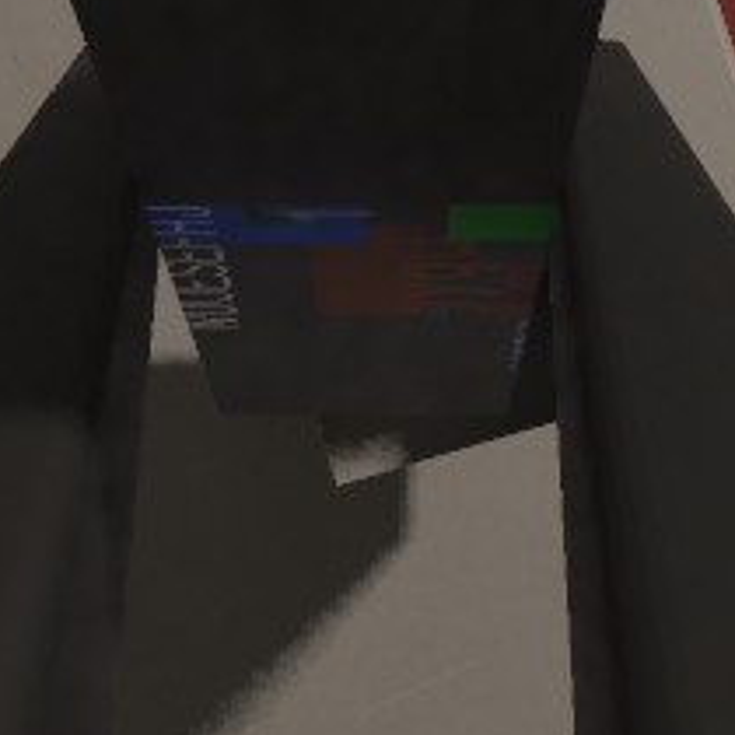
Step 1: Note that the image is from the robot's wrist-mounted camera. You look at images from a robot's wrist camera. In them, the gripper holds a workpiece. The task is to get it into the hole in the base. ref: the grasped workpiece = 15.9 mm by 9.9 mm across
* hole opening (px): [452, 350]
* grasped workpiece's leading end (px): [364, 325]
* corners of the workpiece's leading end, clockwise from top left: [225, 239], [504, 239], [507, 414], [220, 414]
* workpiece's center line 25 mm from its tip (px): [358, 206]
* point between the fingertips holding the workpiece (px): [356, 72]
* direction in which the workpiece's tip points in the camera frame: [0.00, 0.36, 0.93]

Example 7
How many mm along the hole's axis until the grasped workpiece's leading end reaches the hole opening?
Unclear when looking along the axis: roughly 4 to 19 mm. A side view would help.
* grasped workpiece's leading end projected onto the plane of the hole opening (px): [366, 346]

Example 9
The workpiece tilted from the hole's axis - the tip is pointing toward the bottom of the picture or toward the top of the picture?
down

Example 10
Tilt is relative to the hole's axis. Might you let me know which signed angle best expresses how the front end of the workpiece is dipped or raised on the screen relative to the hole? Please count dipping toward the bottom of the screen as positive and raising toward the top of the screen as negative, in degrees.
+4°

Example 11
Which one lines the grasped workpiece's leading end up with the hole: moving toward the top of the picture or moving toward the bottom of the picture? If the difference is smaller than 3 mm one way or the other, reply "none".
none

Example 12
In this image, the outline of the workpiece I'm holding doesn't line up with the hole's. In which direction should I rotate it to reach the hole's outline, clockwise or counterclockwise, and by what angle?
Counterclockwise, 16°.
